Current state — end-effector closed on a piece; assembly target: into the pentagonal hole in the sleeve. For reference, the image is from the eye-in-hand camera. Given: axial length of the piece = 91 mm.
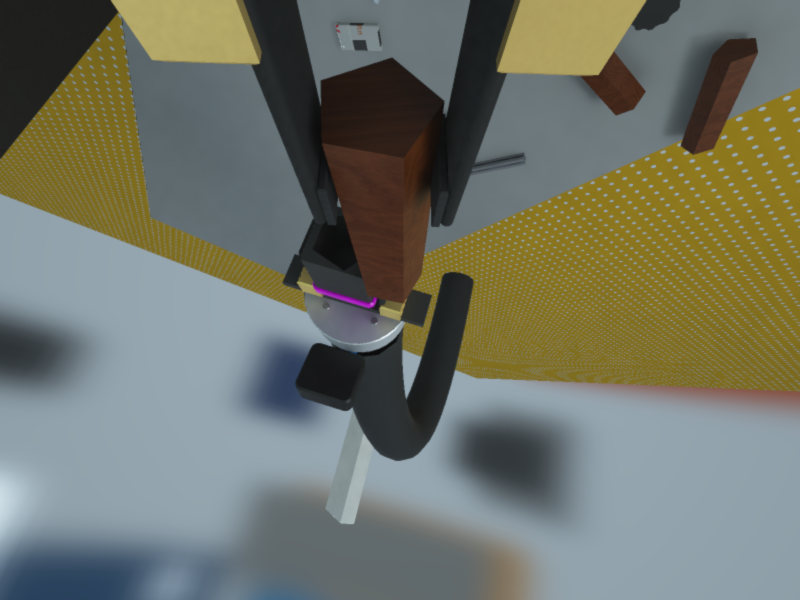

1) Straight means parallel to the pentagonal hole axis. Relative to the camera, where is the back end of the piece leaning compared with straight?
Away from the camera
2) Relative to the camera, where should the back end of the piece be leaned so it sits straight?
Toward the camera
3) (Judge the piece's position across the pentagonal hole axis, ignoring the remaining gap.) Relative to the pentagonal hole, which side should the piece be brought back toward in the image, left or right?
Left
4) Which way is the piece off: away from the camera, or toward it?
toward
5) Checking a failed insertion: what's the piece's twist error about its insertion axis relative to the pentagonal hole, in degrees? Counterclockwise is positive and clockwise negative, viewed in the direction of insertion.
22°
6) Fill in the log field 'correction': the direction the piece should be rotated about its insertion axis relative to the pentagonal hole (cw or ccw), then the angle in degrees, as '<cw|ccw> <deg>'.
cw 22
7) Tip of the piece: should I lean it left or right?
Left.
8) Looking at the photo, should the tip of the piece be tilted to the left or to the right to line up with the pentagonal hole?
To the left.
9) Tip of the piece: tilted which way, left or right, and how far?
3° to the right
